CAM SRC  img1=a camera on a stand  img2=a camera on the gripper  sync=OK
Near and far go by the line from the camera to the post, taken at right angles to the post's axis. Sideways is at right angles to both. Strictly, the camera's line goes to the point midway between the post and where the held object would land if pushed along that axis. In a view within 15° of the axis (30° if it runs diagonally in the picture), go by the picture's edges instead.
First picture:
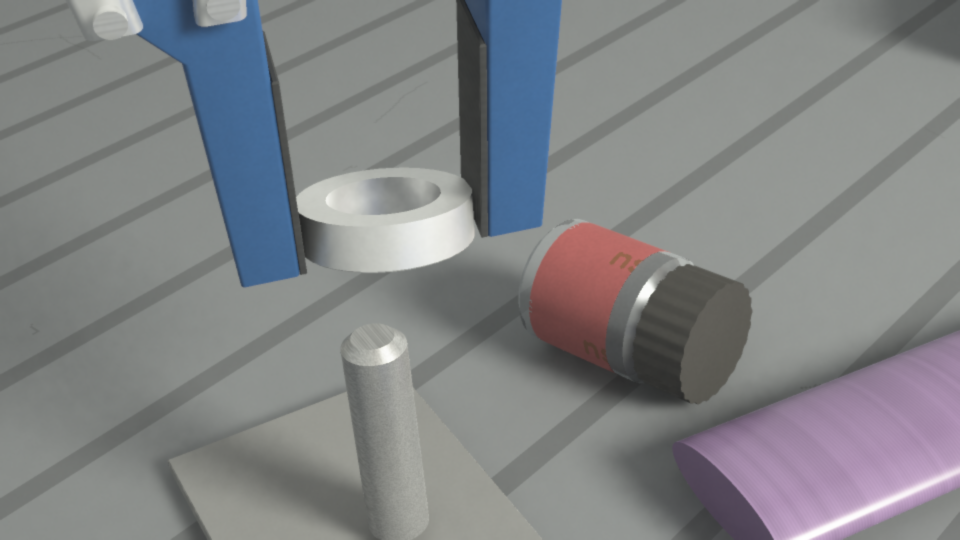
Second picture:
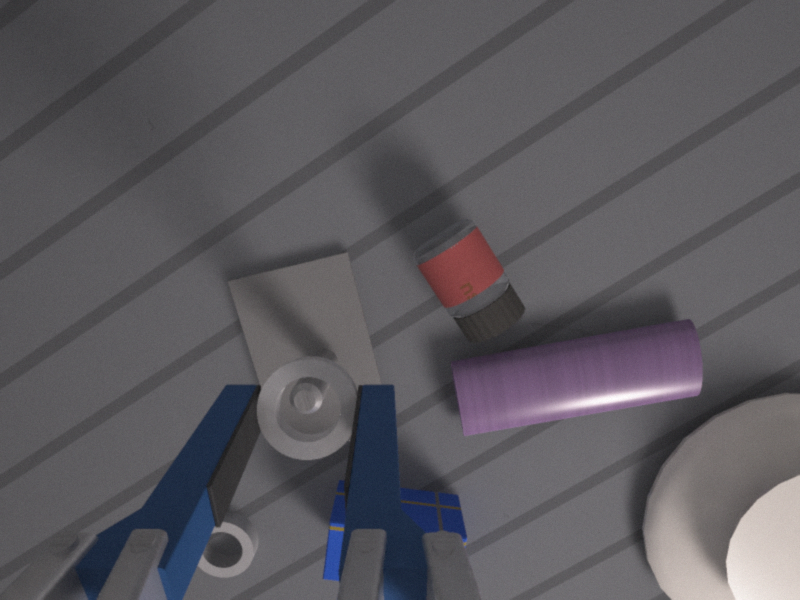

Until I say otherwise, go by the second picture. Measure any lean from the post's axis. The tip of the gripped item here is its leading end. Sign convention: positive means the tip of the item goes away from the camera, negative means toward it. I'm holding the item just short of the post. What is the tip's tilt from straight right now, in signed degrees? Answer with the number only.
11

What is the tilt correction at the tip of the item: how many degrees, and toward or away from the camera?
11° toward the camera

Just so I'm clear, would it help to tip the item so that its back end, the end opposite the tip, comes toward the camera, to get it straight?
No

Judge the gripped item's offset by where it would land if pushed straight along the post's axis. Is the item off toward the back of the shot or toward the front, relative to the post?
Toward the front

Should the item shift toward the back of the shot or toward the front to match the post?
Toward the back

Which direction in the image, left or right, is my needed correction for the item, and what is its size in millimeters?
Left, 2.5 mm

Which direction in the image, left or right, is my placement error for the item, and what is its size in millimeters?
Right, 2.5 mm

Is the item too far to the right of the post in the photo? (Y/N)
Y
